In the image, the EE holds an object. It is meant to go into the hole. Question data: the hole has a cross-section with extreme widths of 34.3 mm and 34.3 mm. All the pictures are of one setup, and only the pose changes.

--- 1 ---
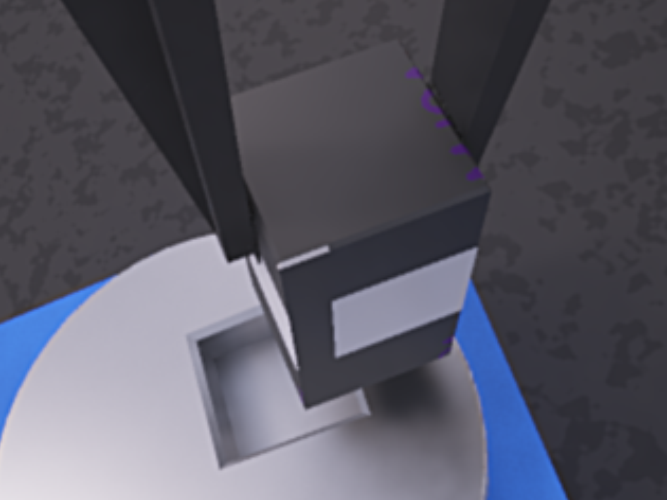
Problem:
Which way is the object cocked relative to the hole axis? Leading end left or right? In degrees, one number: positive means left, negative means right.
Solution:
11
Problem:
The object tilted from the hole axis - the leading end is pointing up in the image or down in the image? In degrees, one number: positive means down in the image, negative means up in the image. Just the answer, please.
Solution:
3
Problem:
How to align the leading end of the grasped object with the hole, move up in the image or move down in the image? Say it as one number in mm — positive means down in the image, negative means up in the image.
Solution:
5.5
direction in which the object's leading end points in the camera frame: [0.06, 0.37, 0.93]
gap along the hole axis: 12.1 mm

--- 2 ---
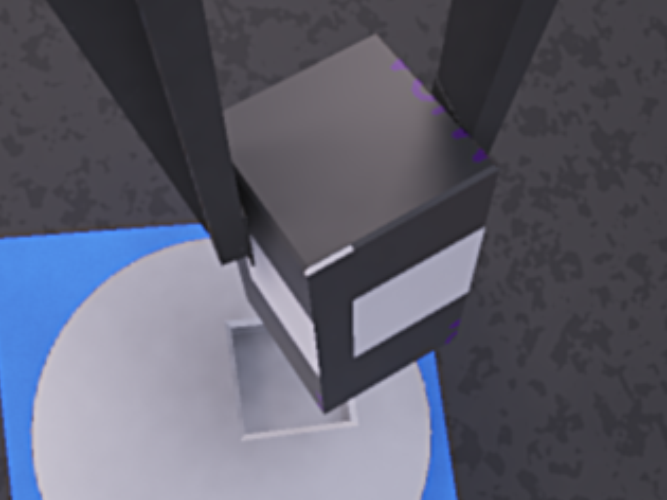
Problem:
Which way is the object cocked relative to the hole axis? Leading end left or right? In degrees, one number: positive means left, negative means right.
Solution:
-13
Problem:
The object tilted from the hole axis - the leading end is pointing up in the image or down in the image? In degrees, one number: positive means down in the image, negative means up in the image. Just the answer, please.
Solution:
16
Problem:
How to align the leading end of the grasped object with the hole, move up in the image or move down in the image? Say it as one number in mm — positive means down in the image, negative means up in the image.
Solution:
1.0
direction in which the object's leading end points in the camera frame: [0.06, 0.37, 0.93]
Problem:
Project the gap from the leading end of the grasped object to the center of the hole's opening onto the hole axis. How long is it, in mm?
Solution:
Hard to tell when looking along the axis: about 62 to 86 mm. A side view would help.

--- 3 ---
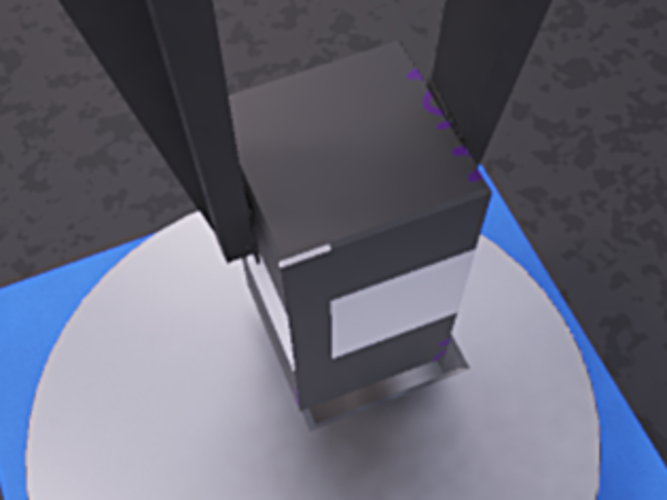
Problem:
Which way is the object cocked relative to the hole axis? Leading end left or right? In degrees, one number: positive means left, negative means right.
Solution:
1
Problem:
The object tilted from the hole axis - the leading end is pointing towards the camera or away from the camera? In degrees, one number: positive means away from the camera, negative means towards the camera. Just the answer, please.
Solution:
-1
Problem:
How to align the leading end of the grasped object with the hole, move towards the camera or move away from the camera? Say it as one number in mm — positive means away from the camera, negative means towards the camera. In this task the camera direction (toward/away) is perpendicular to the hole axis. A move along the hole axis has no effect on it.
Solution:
0.2
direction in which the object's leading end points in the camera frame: [0.04, 0.37, 0.93]
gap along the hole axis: 3.8 mm

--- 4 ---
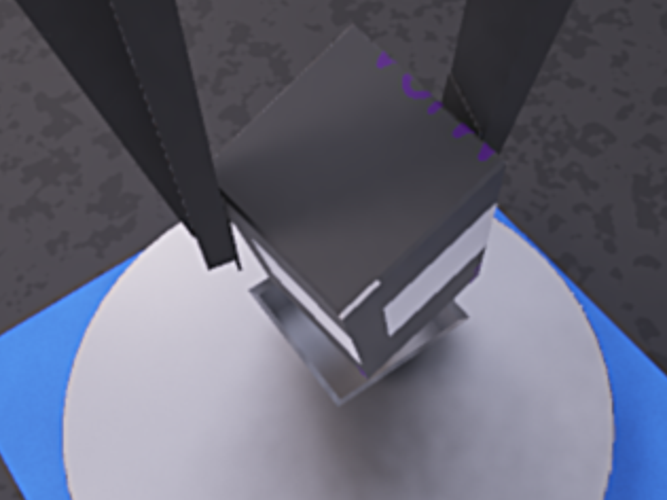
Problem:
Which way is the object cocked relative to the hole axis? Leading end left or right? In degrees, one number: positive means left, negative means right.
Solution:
-5
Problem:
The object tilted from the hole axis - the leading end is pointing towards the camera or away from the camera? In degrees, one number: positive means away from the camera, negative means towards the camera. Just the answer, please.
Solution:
15
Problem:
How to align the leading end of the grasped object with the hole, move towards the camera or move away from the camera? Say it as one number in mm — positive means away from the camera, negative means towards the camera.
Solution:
-1.3
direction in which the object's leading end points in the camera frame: [0.15, 0.12, 0.98]
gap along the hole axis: 9.4 mm

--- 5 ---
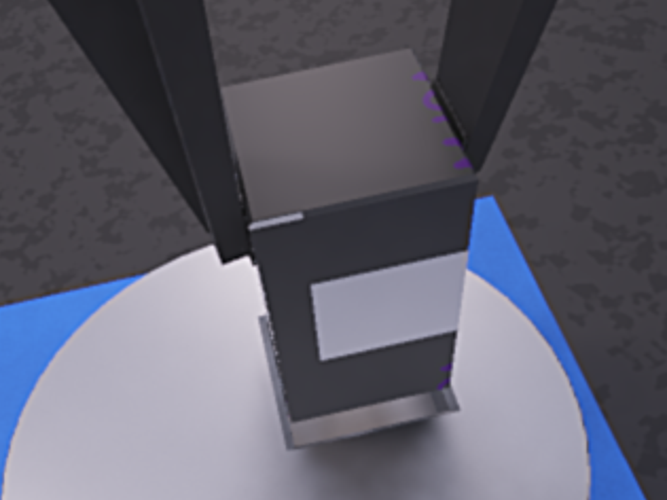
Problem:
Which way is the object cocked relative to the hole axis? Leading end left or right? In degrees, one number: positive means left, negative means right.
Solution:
1
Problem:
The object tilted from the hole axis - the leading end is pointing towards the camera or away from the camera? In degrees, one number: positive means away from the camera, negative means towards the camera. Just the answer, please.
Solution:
0
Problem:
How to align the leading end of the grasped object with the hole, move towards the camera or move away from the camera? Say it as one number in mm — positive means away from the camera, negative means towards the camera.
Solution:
0.1
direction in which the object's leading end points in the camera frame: [0.09, 0.52, 0.85]
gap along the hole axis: 6.3 mm

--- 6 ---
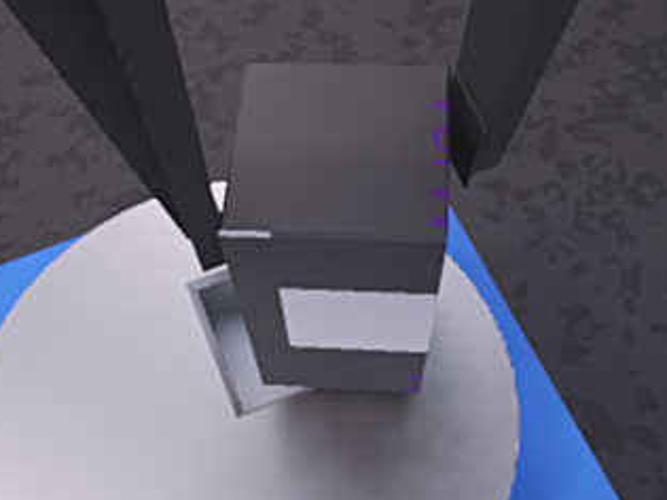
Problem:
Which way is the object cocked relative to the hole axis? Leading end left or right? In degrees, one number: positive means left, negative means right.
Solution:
1
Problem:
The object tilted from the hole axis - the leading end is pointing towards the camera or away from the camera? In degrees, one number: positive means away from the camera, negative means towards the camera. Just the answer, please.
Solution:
0
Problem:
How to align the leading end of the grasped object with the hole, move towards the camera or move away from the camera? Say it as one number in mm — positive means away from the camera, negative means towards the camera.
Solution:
5.7
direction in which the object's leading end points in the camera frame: [0.06, 0.37, 0.93]
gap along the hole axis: 4.8 mm

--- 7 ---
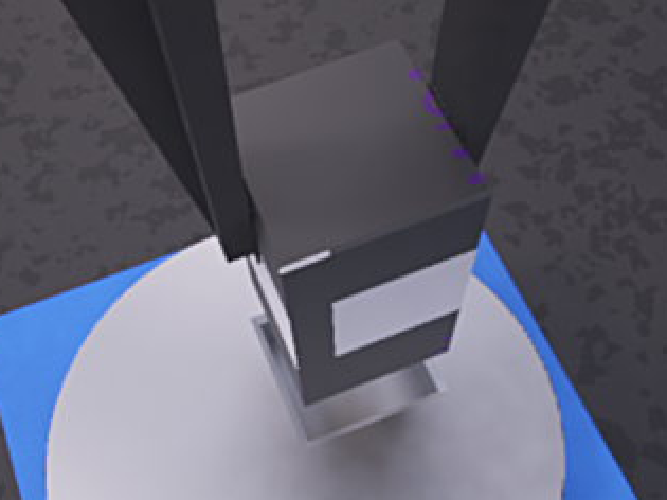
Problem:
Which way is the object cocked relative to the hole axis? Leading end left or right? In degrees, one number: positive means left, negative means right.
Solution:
0
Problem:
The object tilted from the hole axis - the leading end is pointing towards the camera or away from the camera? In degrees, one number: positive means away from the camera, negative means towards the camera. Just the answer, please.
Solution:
0
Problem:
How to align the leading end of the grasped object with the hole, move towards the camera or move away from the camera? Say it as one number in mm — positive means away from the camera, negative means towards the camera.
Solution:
0.2
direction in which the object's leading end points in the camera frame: [0.06, 0.34, 0.94]
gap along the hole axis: 20.0 mm
